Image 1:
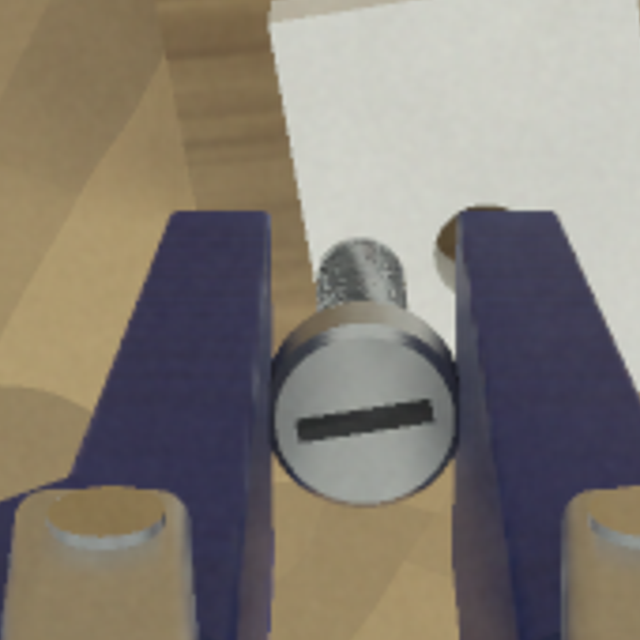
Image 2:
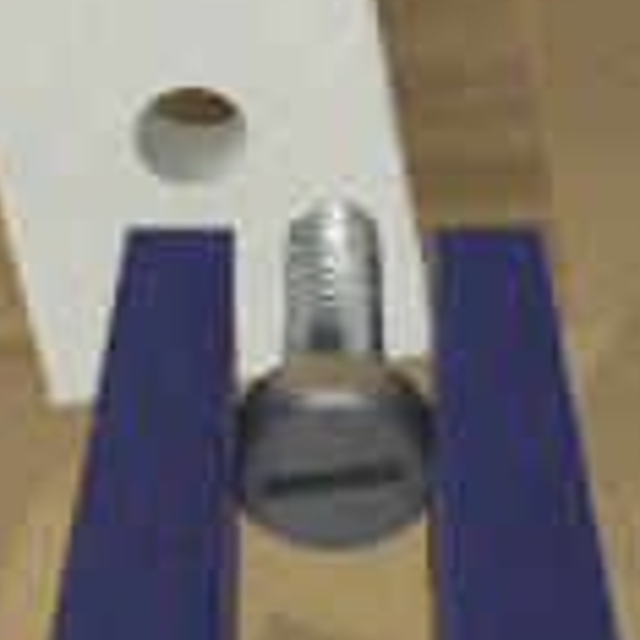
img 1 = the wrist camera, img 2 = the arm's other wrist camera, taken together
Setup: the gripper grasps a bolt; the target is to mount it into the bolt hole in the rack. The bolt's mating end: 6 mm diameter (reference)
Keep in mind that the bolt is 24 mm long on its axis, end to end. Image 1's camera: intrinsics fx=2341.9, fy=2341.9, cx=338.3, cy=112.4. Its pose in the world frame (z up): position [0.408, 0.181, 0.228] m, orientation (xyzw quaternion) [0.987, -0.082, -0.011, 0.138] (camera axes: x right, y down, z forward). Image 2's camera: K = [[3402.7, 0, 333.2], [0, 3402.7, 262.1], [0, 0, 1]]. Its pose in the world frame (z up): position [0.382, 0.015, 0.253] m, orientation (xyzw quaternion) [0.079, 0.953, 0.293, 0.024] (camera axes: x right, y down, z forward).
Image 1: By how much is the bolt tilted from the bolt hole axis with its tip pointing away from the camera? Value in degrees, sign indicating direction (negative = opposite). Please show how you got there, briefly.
If it were straight, the bolt would be seen about 20° from end-on
It's seen about 20° from end-on
Its tail end leans 20 - 20 = 0°
=> 0
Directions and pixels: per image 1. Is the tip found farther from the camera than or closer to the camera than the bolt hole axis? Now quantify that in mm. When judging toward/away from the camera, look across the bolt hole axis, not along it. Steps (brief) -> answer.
Image 1: tip at [360, 277], bolt hole at [485, 253]
Image 2: tip at [333, 238], bolt hole at [192, 137]
Let g be the gap along the axis, d the offset away from image 1's camera, and s the offset to the right in image 1
s ≈ -8.7 mm
In image 1 it looks 0.1 mm out along the axis: 0.34 g + 0.94 d + 0.07 s = 0.1
In image 2 it looks 5.6 mm out along the axis: 0.53 g - 0.83 d + 0.16 s = 5.6
Solving: g = 9.2 mm, d = -2.6 mm
=> 2.6 mm closer
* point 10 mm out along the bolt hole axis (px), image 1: [494, 303]
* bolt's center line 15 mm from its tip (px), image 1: [363, 362]
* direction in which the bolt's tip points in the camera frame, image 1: [0.00, -0.27, 0.96]
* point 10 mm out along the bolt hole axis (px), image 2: [186, 225]
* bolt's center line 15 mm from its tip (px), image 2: [333, 384]
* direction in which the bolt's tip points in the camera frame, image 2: [0.00, -0.56, 0.83]
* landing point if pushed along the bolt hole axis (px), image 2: [333, 158]
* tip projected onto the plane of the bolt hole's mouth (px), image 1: [359, 232]
